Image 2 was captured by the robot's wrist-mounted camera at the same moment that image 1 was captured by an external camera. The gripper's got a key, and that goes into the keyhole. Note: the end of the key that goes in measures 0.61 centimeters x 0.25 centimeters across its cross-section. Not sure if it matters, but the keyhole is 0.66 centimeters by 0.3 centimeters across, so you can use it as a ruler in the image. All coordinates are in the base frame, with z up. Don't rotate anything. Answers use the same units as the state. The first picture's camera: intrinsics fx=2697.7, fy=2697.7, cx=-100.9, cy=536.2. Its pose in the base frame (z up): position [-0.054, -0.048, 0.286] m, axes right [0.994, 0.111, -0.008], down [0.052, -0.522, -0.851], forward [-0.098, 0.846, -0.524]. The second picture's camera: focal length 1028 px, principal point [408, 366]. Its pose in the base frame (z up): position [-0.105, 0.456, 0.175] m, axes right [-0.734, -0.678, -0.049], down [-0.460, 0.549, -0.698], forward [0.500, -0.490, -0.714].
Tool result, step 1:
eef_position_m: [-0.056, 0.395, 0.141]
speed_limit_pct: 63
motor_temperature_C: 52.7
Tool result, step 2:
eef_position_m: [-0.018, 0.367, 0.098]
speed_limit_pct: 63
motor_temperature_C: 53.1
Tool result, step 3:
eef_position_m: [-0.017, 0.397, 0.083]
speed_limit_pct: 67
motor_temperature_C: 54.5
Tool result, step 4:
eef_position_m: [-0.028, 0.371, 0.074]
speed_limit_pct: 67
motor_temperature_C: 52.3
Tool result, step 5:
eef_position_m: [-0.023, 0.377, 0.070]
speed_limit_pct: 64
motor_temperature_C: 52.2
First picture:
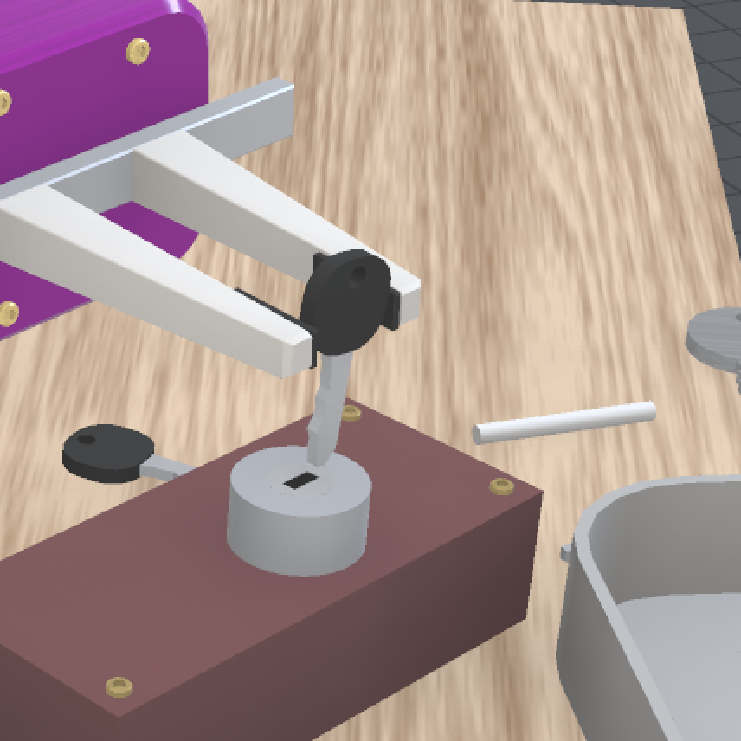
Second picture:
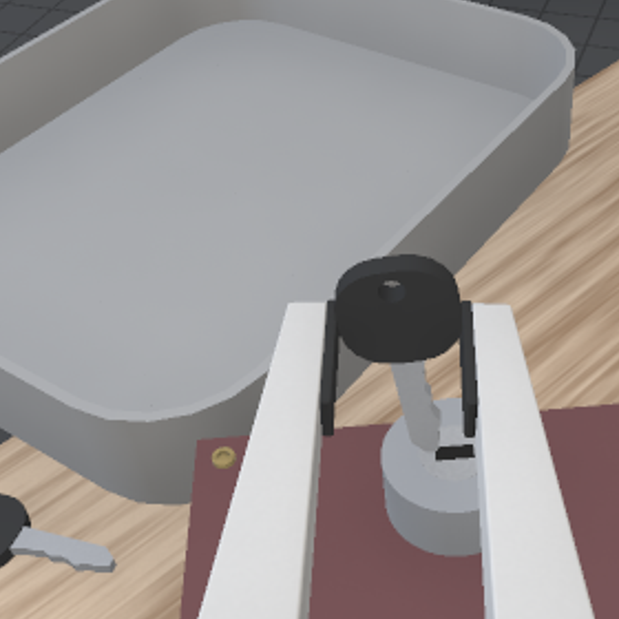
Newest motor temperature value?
52.2 C

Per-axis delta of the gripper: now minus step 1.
[0.033, -0.018, -0.071]

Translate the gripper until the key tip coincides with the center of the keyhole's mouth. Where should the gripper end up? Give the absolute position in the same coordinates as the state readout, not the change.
[-0.026, 0.374, 0.068]
